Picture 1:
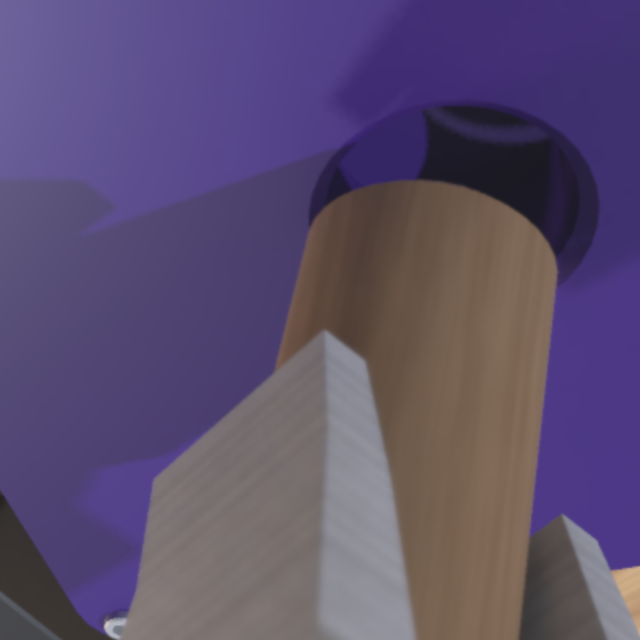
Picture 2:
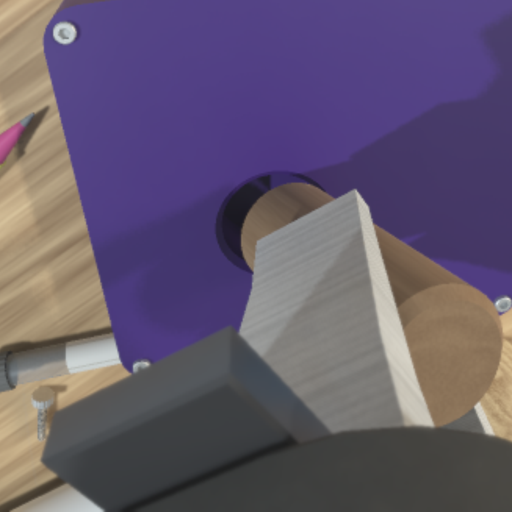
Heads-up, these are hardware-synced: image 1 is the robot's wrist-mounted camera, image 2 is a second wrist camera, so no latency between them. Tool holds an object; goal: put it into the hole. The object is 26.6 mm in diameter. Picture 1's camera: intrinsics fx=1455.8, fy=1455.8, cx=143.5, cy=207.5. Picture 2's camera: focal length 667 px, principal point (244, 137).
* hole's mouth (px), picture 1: (451, 219)
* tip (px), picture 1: (431, 250)
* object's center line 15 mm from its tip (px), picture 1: (411, 362)
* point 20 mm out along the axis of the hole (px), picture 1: (465, 343)
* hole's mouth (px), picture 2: (275, 225)
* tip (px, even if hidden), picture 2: (288, 231)
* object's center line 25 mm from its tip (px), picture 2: (332, 269)
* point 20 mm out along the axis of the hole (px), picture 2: (289, 269)
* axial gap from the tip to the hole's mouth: 0.4 cm
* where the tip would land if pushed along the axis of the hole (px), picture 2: (285, 222)
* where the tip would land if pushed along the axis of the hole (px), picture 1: (429, 226)
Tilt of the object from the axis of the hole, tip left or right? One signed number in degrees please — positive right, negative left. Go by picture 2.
-15
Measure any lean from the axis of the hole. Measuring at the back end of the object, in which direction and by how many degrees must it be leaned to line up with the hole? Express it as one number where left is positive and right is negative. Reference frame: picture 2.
+15°
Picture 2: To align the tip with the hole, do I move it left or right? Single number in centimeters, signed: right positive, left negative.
-0.3
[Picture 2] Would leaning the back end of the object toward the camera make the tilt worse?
Yes
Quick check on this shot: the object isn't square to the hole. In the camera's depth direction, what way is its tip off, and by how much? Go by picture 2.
Away from the camera, 6°
